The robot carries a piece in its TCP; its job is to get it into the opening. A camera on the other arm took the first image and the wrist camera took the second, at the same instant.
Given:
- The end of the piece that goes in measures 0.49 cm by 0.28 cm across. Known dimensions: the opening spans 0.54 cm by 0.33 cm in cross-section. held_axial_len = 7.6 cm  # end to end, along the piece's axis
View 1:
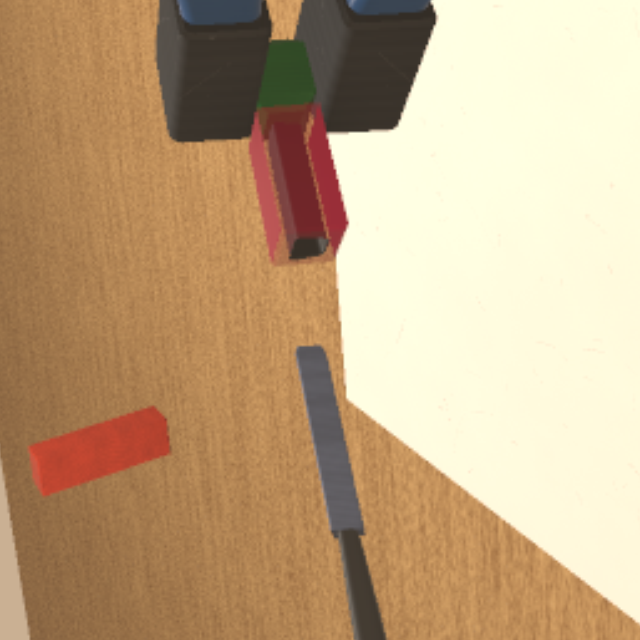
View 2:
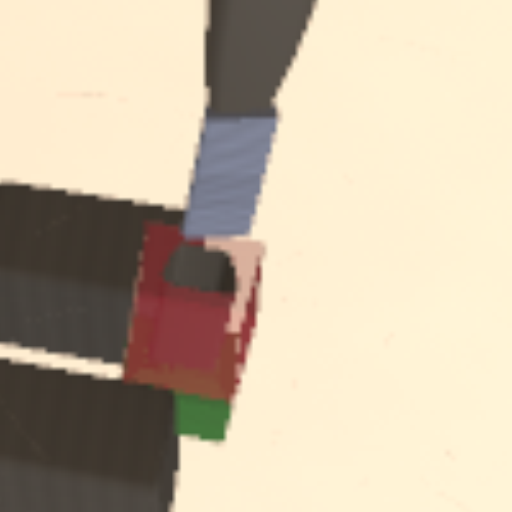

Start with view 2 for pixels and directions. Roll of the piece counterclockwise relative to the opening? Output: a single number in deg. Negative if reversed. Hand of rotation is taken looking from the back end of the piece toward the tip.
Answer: +14.4
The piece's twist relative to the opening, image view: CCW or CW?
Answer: CCW
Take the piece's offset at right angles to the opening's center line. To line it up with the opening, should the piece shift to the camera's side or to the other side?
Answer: the other side
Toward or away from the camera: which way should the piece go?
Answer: Away from the camera
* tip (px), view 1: (310, 351)
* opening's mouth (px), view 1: (309, 248)
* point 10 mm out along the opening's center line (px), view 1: (330, 343)
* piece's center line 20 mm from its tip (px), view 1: (357, 576)
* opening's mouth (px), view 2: (201, 268)
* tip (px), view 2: (212, 222)
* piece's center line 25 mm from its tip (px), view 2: (255, 29)
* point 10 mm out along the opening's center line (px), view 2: (215, 202)
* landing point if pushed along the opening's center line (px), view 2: (196, 292)
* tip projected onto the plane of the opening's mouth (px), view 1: (289, 249)
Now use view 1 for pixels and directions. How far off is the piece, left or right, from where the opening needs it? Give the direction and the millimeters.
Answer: 2 mm left
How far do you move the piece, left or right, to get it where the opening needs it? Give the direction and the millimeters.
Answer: 2 mm right
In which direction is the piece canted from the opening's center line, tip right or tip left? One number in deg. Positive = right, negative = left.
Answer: 0.0
